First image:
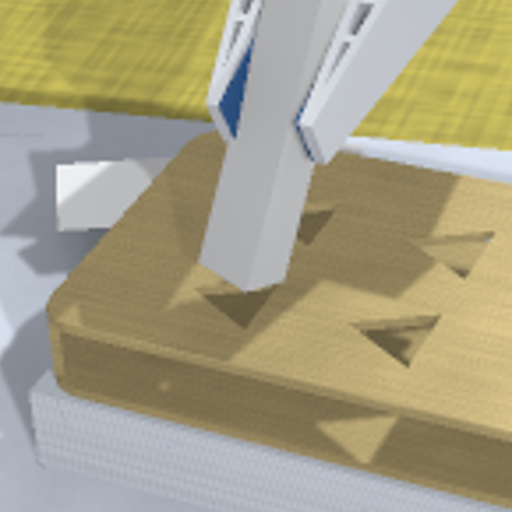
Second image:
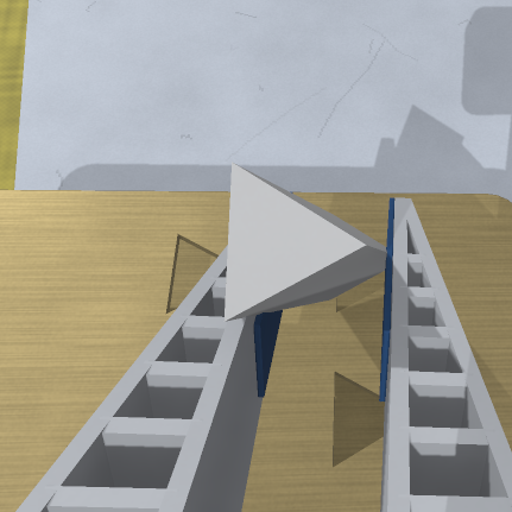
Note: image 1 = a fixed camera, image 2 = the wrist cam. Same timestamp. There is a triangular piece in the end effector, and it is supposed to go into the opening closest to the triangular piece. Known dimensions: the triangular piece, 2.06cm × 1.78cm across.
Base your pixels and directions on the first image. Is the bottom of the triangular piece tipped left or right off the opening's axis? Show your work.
Bottom at [242, 278]
50 mm back along its center line: [296, 70]
If it were straight, that would be at [230, 92]
The difference has a component of 68.3 px right
At about 4.53 px/mm, that's 68.3 / 4.53 = 15.1 mm
Its tail end leans asin(15.1 / 50) = 18° that way, so its bottom points left
Answer: Left
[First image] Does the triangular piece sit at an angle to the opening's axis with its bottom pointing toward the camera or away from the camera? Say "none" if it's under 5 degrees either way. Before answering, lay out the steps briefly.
If it were straight, the triangular piece would be seen about 55° from end-on
It's seen about 76° from end-on
Its tail end leans 76 - 55 = 21° away from the camera, so its bottom points toward the camera
Answer: Toward
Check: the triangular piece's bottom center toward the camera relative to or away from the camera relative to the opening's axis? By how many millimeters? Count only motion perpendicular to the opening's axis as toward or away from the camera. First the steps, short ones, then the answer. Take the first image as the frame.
The first image: bottom at [242, 278], opening at [239, 298]
The second image: bottom at [356, 257], opening at [362, 272]
Let g be the gap along the axis, d the offset away from the first image's camera, and s the offset to the right in the first image
s ≈ 1.0 mm
In the first image it looks 4.6 mm out along the axis: 0.81 g + 0.58 d = 4.6
In the second image it looks 3.4 mm out along the axis: 0.44 g - 0.8 d - 0.41 s = 3.4
Solving: g = 6.5 mm, d = -1.2 mm
Answer: Toward, 1.2 mm
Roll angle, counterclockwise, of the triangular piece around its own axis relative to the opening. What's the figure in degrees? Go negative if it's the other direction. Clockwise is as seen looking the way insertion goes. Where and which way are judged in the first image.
-3
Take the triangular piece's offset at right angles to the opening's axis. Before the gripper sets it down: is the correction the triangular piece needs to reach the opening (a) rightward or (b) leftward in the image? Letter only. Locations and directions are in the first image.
b
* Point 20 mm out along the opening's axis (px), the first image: [235, 227]
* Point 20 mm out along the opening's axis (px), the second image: [362, 232]
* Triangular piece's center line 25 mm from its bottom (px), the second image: [341, 255]
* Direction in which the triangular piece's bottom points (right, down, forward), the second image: [0.01, 0.07, 1.00]
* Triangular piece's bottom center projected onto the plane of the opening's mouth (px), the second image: [356, 269]
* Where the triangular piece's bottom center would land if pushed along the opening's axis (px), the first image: [244, 301]
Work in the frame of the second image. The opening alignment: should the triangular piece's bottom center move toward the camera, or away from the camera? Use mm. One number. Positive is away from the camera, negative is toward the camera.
-0.7
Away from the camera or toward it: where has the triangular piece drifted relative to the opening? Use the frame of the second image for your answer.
Away from it
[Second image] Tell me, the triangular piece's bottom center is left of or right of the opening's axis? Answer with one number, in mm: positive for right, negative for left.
-1.4
